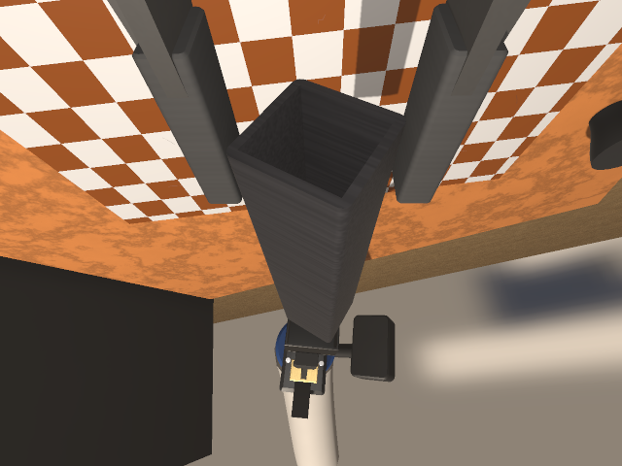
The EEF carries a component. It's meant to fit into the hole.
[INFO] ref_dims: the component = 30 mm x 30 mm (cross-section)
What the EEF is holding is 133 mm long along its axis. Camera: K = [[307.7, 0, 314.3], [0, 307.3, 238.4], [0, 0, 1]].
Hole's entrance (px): [313, 320]
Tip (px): [320, 308]
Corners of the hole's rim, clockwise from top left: [292, 294], [339, 299], [336, 348], [286, 343]
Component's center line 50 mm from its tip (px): [319, 276]
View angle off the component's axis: 16°
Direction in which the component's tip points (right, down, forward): [0.02, 0.49, 0.87]
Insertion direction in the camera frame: [-0.05, 0.48, 0.88]
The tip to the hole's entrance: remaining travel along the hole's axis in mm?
Can't tell exactly from nearly end-on: about 9 to 30 mm. A look from the side would settle it.
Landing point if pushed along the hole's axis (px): [318, 315]
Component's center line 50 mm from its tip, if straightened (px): [327, 277]
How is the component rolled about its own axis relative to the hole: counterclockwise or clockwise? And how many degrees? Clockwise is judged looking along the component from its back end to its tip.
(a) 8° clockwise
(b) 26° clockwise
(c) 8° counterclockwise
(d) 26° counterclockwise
b
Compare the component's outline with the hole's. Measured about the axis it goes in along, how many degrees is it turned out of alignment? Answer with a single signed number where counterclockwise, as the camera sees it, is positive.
-26 degrees
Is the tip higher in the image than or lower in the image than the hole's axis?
Higher
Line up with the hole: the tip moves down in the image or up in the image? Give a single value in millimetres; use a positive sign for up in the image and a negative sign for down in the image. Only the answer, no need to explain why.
-3.3
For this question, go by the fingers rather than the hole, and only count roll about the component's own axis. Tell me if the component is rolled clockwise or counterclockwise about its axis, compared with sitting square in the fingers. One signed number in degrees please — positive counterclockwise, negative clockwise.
-31
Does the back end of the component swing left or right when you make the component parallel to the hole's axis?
Right
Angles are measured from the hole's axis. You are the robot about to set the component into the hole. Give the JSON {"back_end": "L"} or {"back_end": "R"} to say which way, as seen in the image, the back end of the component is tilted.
{"back_end": "L"}
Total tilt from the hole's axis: 4°
